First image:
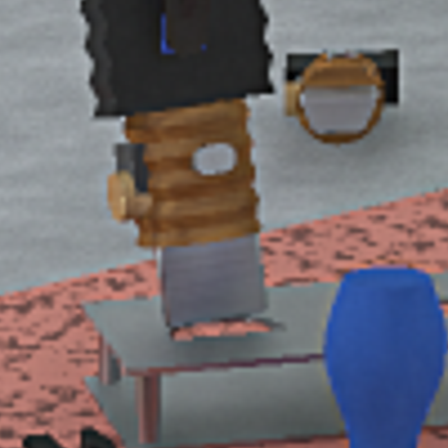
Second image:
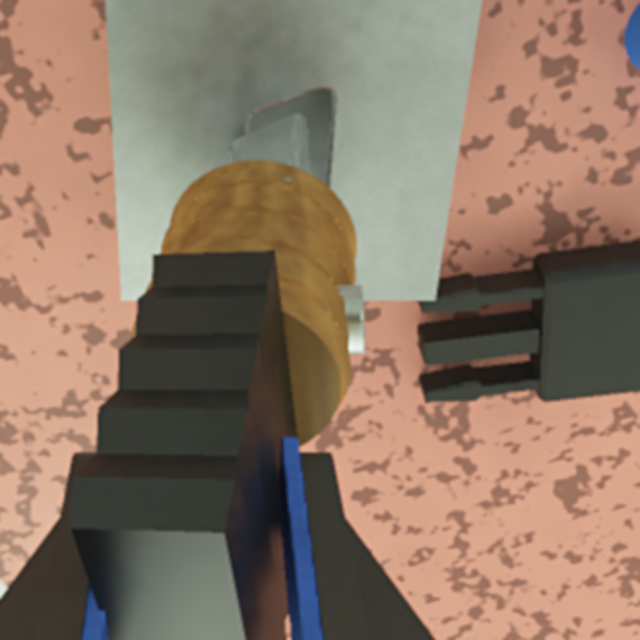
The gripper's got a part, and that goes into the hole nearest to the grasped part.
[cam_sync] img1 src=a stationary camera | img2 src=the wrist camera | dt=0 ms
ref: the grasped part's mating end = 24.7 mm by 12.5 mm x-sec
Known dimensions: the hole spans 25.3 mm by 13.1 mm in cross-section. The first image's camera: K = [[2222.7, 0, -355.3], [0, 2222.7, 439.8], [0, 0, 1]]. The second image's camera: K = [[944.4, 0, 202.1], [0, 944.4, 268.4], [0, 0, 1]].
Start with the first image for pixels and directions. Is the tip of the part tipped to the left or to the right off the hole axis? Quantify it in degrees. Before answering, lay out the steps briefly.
Tip at (208, 317)
50 mm back along its center line: (183, 100)
If it were straight, that would be at (206, 101)
The difference has a component of 23.4 px to the left
At about 4.59 px/mm, that's 23.4 / 4.59 = 5.1 mm
Its tail end leans asin(5.1 / 50) = 6° that way, so its tip points to the right
So: 6° right
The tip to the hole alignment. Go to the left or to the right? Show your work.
Tip at (208, 317), hole at (222, 325)
Gap along the axis ≈ 1.4 mm
Pushed straight in, it lands at (208, 323)
Its miss has a component of 13.9 px to the left
Scale that way ≈ 4.5 px/mm
Offset = 13.9 / 4.5 = 3.1 mm
So: Right
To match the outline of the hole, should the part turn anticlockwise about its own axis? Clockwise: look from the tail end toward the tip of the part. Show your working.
Across its tip, its midline runs from (160, 325) to (255, 309)
Matched to the hole, that would run from (158, 325) to (258, 310)
So it's rolled about 8° anticlockwise
So: No
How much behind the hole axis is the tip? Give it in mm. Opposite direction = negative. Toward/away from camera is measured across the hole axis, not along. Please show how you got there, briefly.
The first image: tip at (208, 317), hole at (222, 325)
The second image: tip at (273, 180), hole at (288, 162)
Let g be the gap along the axis, d the offset away from the first image's camera, and s the offset to the right in the first image
s ≈ -3.1 mm
In the first image it looks 1.8 mm out along the axis: 0.96 g + 0.28 d = 1.8
In the second image it looks -2.8 mm across the axis (right is positive): -0.9 d + 0.43 s = -2.8
Solving: g = 1.4 mm, d = 1.6 mm
So: 1.6
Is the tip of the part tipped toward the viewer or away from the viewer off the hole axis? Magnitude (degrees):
8° toward
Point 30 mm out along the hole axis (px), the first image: (221, 197)
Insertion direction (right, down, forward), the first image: [0.09, 0.94, 0.32]
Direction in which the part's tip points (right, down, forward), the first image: [0.15, 0.97, 0.16]
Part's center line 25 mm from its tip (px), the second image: (256, 269)
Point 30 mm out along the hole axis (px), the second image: (305, 258)
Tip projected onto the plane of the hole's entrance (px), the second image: (273, 176)
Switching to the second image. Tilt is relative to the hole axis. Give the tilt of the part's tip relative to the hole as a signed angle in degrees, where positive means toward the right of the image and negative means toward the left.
+10°
